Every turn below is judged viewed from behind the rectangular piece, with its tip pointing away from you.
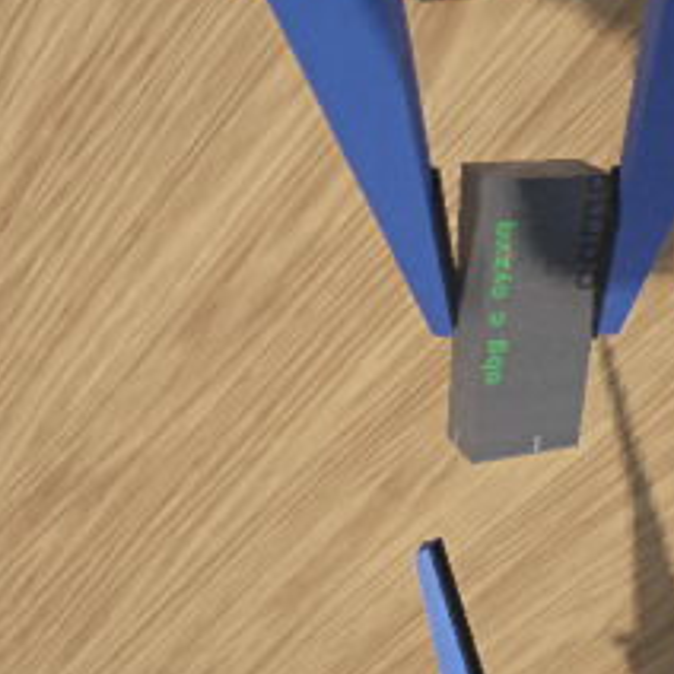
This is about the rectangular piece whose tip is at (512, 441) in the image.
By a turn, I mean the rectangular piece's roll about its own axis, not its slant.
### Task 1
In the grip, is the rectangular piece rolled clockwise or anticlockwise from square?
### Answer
Anticlockwise
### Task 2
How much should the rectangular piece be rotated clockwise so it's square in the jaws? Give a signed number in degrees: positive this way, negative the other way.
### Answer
28
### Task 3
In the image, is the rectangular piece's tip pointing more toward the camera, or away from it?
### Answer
Away
